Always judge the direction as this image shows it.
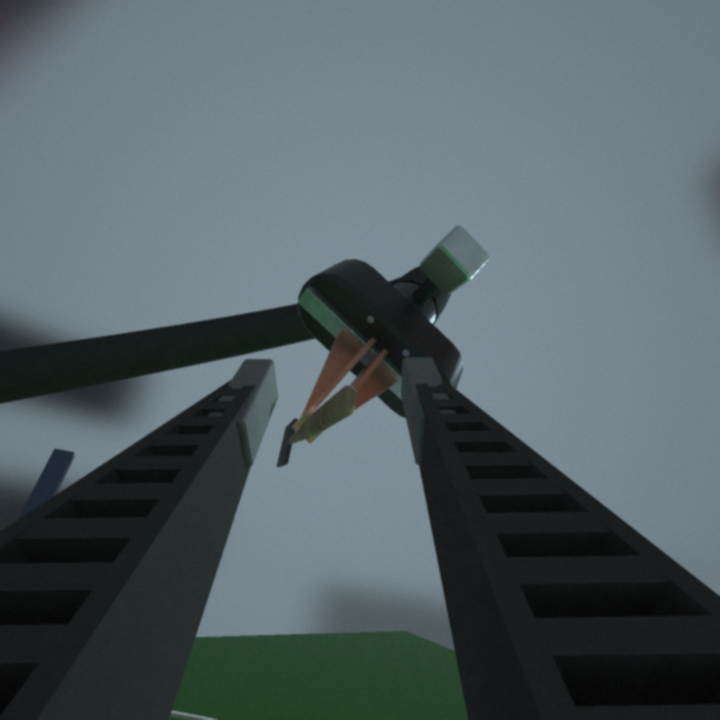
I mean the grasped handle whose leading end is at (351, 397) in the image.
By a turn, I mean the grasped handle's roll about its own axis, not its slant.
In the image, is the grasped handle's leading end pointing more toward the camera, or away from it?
Toward

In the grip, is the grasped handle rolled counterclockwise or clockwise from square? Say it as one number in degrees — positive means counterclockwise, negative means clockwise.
30
